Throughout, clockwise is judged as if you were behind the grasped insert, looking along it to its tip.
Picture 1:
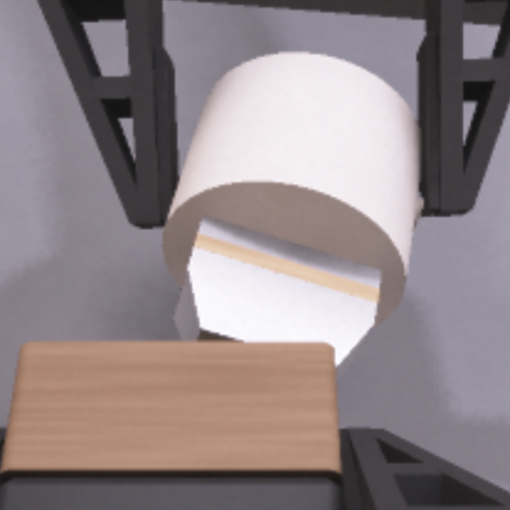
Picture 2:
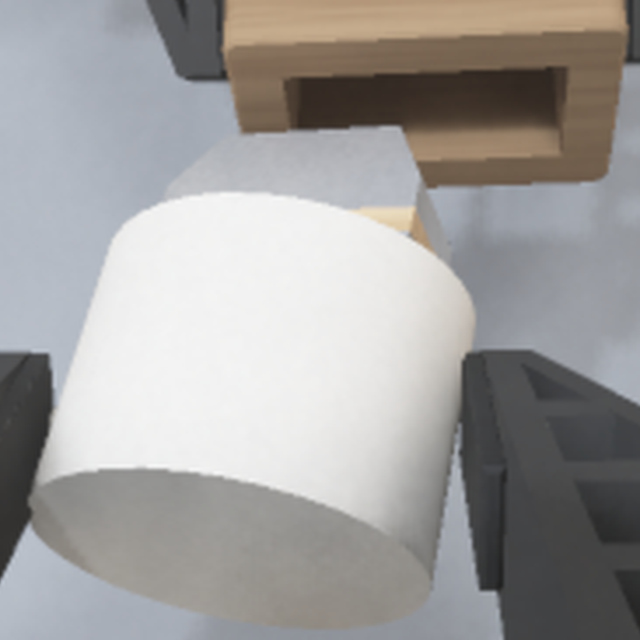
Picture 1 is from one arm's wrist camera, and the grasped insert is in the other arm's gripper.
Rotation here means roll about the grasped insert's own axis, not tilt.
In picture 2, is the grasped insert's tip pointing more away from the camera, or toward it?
away
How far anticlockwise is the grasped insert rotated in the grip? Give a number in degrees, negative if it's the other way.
17.1
